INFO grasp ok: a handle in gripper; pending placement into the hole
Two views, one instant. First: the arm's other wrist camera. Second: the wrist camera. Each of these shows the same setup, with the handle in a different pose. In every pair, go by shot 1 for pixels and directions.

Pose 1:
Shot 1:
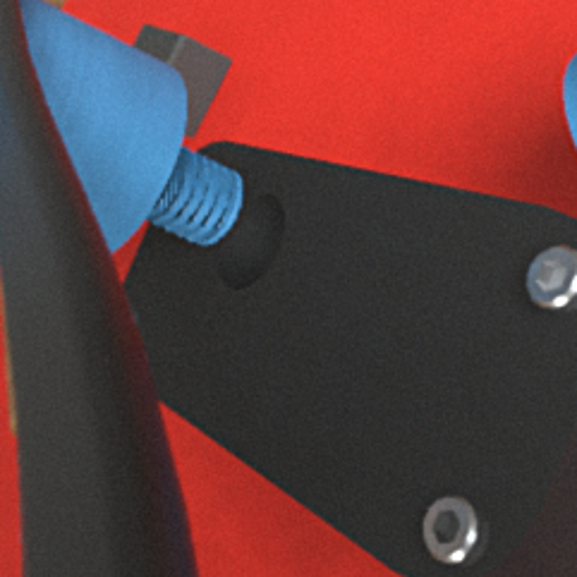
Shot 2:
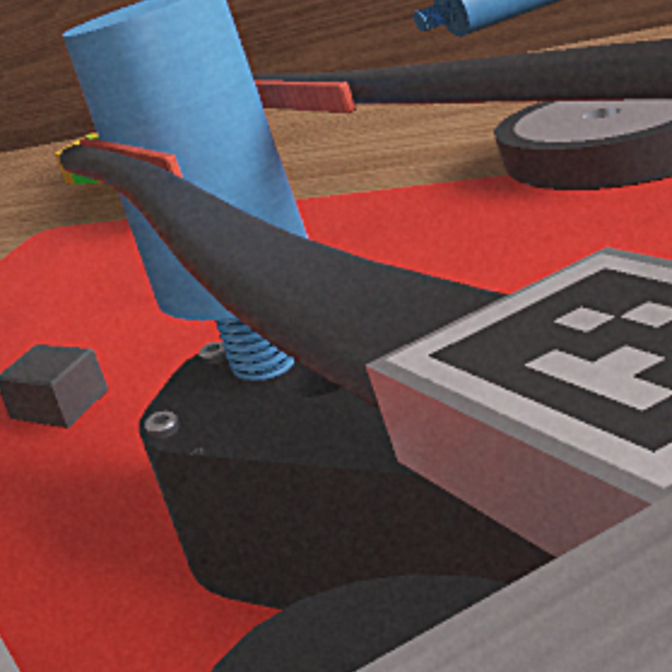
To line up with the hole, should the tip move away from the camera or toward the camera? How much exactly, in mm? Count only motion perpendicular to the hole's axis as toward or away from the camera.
Toward, 9 mm
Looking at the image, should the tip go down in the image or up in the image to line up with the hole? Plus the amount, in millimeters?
Down, 2 mm

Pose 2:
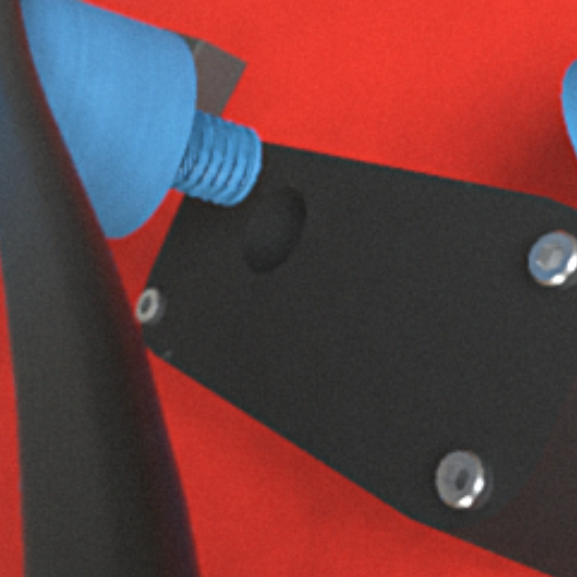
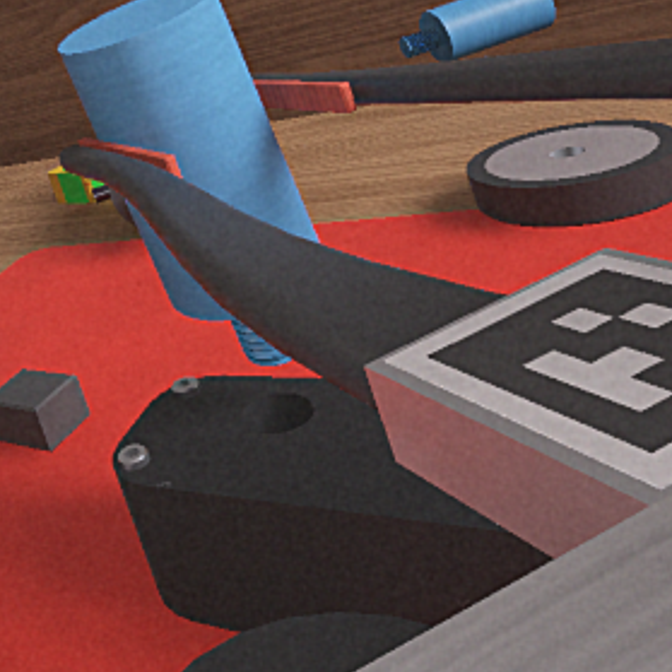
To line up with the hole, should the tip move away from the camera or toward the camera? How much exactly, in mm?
0 mm
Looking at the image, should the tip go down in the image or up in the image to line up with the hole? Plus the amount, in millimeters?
Down, 5 mm

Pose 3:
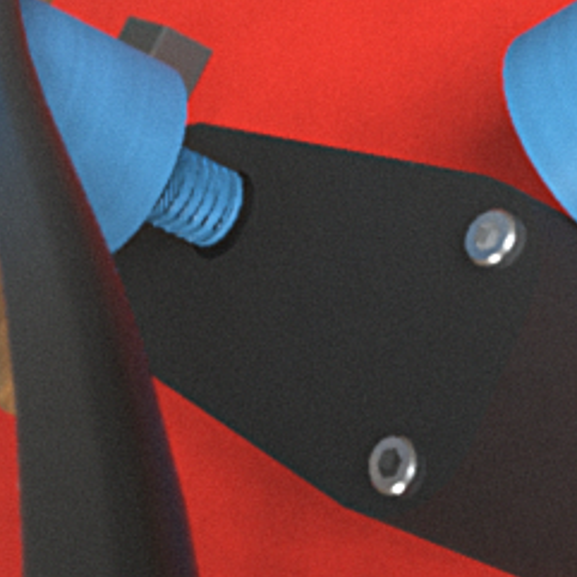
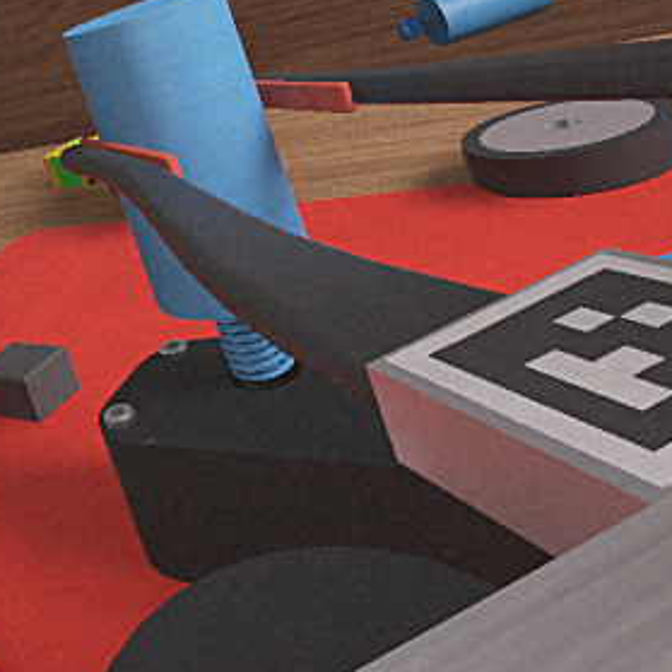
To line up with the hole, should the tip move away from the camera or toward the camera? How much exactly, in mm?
0 mm
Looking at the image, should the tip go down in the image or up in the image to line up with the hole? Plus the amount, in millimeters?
0 mm

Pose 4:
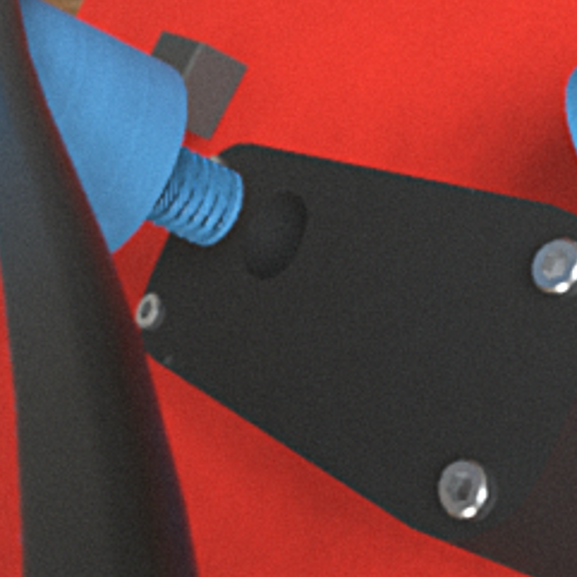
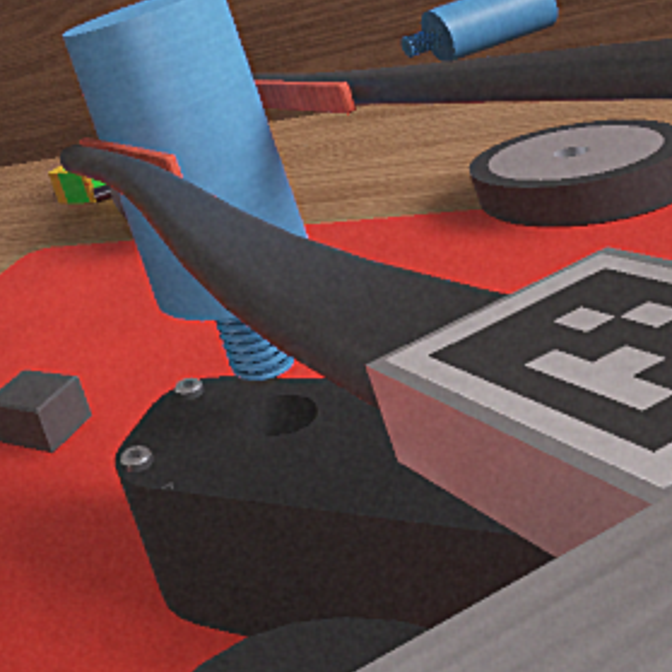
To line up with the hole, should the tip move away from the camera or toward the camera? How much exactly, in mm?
0 mm
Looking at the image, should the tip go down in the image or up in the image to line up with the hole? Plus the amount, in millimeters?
0 mm

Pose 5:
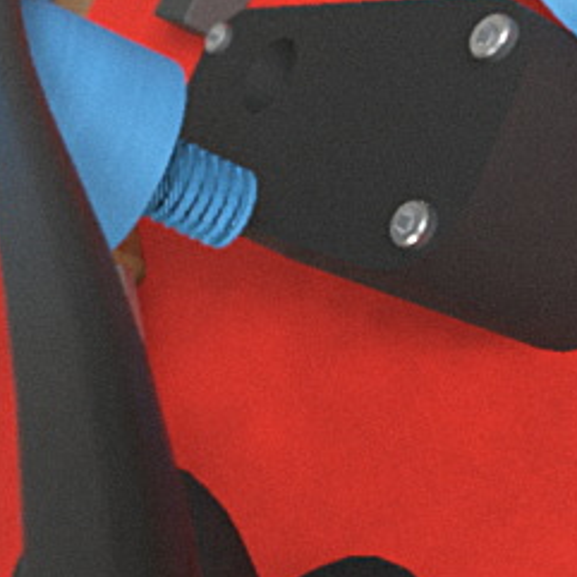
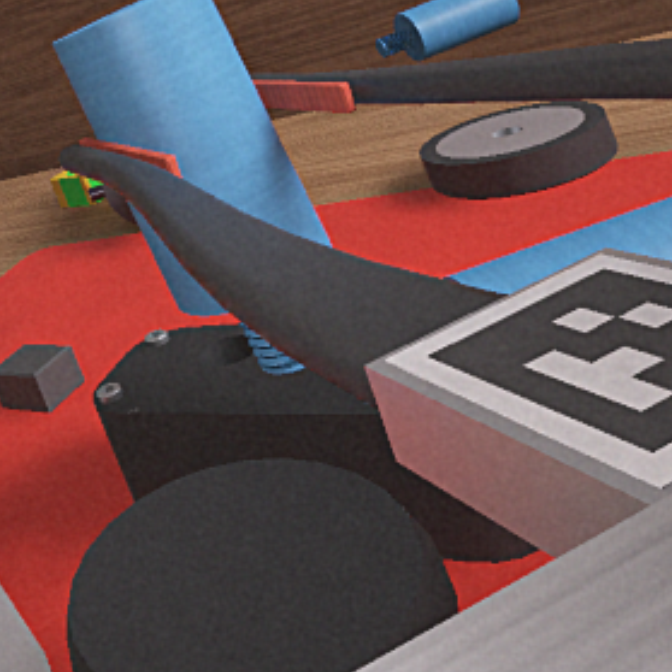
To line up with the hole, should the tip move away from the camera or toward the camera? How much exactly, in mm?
Away, 25 mm
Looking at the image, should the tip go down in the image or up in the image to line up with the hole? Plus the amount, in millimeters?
Up, 17 mm
